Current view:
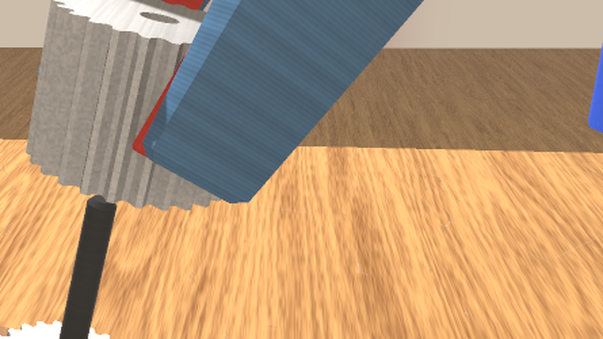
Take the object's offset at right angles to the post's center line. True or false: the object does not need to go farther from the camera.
False
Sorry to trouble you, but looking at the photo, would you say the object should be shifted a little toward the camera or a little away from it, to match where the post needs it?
away
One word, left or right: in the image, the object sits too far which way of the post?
right
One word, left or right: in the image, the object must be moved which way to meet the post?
left
